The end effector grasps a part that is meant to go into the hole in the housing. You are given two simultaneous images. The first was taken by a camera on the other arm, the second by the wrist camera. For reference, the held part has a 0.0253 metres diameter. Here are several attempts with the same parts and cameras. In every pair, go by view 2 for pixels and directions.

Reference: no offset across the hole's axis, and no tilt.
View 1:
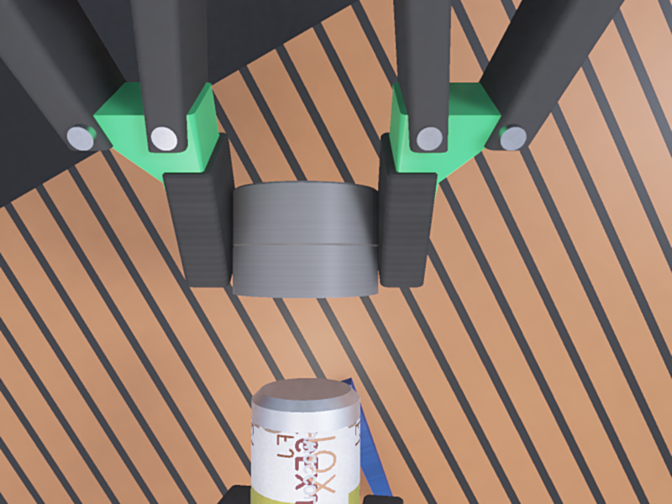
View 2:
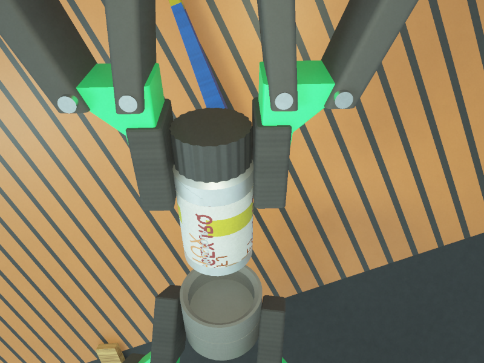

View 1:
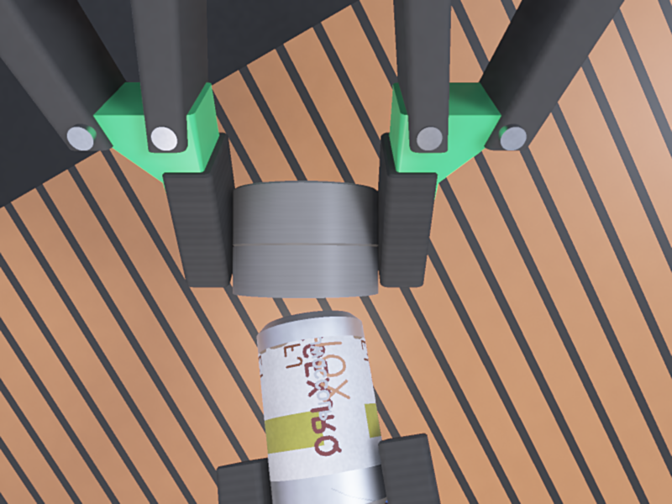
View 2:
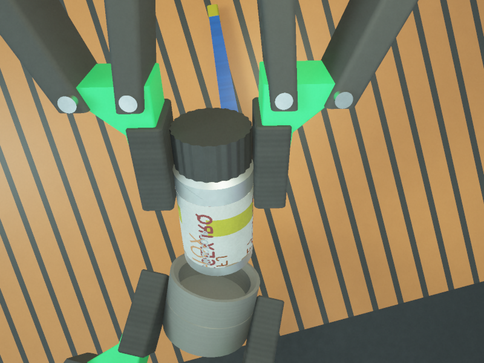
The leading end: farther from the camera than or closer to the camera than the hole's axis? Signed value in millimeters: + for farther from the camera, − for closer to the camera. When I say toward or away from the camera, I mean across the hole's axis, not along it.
2.5

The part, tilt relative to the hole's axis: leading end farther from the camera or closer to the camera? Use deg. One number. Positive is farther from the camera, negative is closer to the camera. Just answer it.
18

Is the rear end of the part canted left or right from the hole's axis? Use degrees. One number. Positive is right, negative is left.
-10

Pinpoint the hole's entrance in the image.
x=215, y=273

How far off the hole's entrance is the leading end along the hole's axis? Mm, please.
7.3 mm
